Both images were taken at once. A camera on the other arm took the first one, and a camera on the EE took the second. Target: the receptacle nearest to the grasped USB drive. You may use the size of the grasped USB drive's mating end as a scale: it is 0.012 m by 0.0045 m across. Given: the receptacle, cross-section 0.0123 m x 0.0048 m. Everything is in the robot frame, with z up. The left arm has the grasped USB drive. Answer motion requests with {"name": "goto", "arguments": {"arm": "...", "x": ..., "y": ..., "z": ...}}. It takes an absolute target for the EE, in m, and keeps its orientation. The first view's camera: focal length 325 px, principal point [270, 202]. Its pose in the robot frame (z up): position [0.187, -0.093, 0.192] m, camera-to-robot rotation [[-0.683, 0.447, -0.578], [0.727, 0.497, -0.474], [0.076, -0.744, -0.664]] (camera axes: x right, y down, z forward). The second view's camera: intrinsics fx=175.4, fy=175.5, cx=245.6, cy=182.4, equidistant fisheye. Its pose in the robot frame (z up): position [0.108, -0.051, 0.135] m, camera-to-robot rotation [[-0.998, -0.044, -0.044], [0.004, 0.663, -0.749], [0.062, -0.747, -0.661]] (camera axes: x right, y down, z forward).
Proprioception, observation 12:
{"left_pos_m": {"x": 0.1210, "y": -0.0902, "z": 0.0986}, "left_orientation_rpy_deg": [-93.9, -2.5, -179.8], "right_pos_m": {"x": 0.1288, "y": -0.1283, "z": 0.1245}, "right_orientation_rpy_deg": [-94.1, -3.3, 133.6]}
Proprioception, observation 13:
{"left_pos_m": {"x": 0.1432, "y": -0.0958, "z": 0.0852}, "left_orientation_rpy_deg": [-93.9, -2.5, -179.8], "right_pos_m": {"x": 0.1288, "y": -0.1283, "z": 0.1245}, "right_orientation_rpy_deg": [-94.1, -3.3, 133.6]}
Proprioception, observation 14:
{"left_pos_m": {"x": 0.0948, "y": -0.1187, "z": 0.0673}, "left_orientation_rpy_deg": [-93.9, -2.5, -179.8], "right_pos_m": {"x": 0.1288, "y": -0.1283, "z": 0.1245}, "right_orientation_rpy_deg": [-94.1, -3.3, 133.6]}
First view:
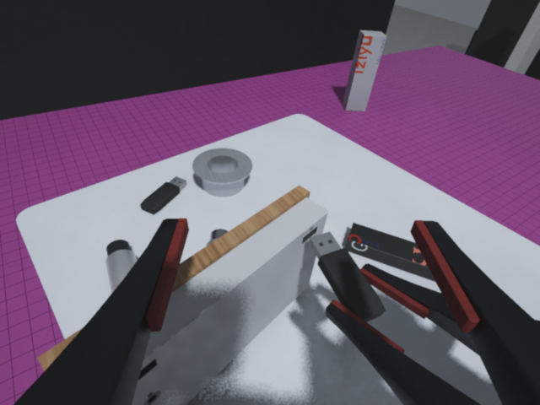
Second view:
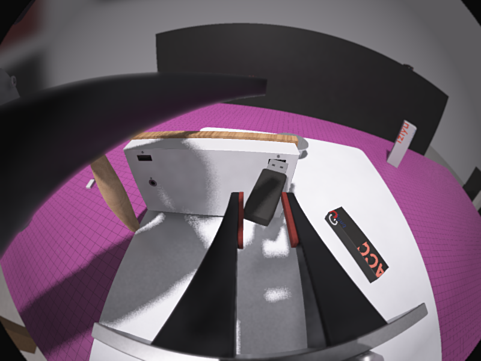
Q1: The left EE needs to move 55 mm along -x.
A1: {"name": "goto", "arguments": {"arm": "left", "x": 0.0398, "y": -0.1187, "z": 0.0673}}
